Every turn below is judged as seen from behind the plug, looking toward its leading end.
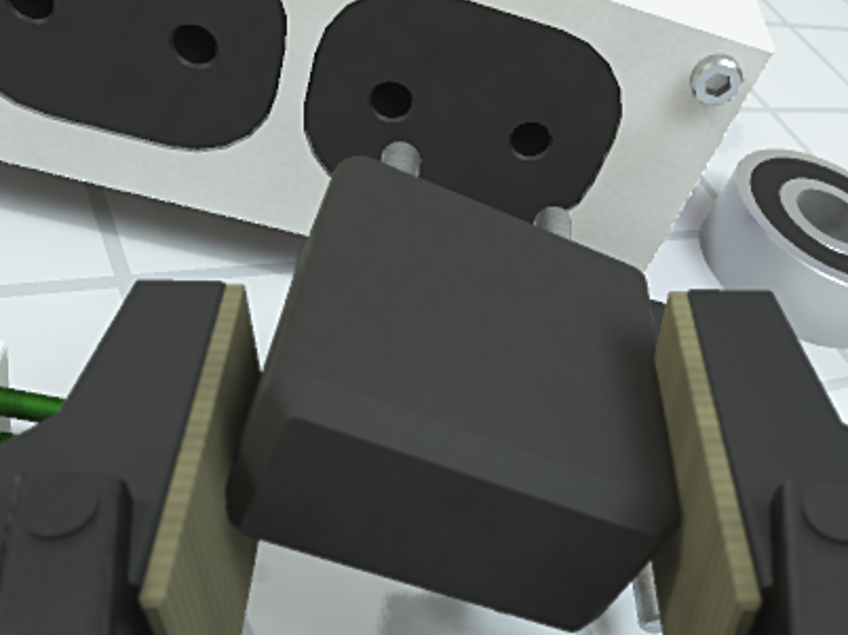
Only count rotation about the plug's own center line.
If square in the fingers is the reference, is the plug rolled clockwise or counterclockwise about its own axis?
clockwise
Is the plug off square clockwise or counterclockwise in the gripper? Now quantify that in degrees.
clockwise, 22 degrees
